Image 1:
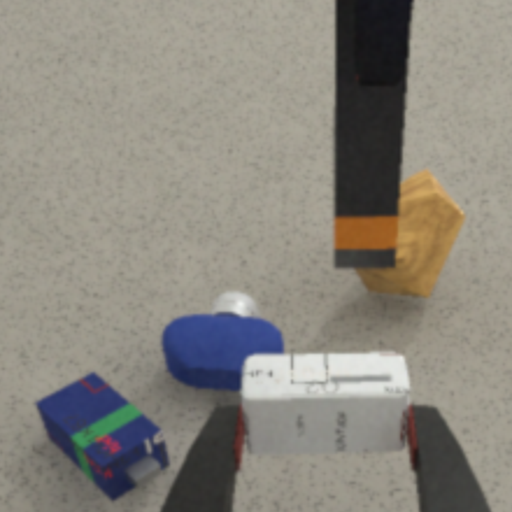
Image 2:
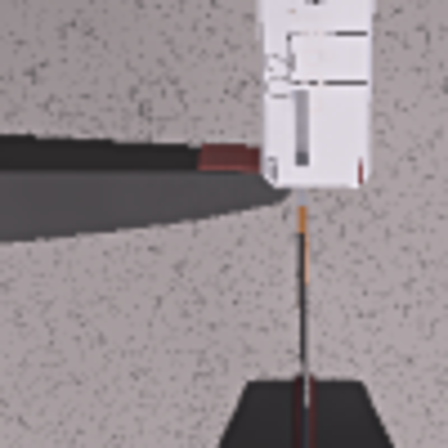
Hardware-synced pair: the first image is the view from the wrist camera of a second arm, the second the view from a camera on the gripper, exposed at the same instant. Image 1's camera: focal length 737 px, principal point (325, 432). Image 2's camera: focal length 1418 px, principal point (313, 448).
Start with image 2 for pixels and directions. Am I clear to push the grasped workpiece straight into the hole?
Yes. It's lined up and straight, so slide it straight in.
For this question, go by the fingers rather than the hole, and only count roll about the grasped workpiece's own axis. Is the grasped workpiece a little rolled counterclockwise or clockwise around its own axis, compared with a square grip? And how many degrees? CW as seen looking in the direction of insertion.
0°
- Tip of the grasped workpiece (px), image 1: (364, 267)
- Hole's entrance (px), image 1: (360, 378)
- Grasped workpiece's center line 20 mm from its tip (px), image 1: (368, 160)
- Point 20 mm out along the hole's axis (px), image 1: (363, 294)
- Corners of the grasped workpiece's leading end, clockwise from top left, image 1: (333, 266), (394, 265), (395, 268), (333, 269)
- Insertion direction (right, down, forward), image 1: [0.00, 0.76, 0.65]
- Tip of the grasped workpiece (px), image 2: (301, 227)
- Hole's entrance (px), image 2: (300, 128)
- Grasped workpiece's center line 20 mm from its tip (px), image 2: (303, 320)
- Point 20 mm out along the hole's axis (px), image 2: (300, 204)
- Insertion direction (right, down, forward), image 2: [-0.01, -0.67, 0.74]
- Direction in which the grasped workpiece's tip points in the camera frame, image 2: [-0.02, -0.67, 0.74]
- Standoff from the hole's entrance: 25.6 mm
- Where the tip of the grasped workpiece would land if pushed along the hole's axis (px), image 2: (301, 127)
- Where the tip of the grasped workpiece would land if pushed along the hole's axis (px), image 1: (360, 377)
